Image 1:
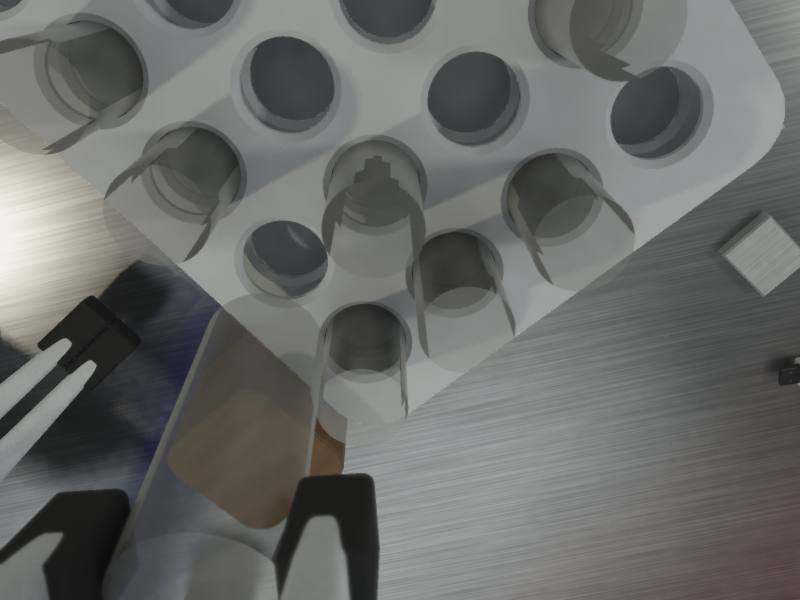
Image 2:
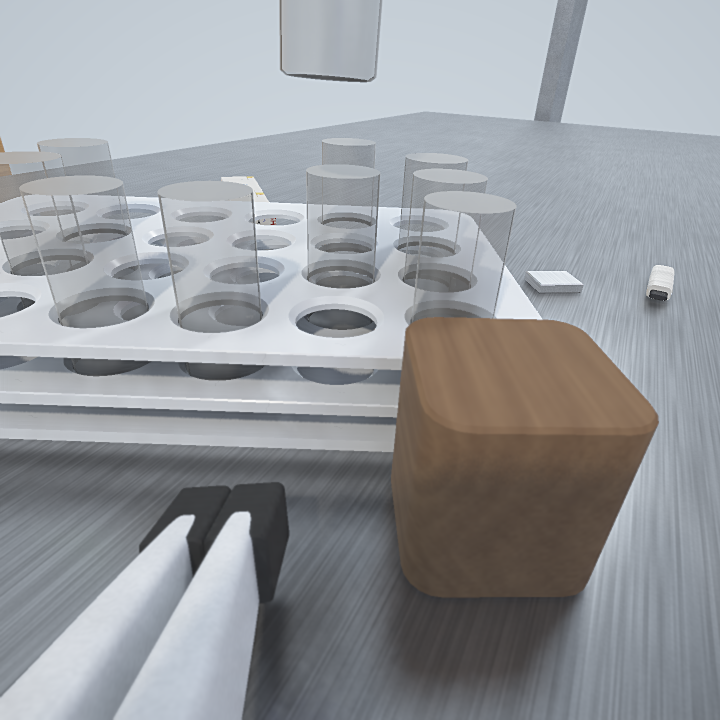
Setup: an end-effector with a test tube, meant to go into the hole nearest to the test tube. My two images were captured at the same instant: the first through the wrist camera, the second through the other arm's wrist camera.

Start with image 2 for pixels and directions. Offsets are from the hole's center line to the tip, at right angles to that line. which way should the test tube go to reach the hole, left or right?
right

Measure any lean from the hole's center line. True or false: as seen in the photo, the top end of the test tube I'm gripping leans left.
False

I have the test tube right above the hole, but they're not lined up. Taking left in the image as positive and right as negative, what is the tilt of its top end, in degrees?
-2°

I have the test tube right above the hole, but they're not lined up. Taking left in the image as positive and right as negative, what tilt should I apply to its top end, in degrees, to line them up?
2°

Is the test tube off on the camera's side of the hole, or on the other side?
the other side

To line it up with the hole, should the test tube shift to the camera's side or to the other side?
the camera's side

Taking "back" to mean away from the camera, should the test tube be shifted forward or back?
forward
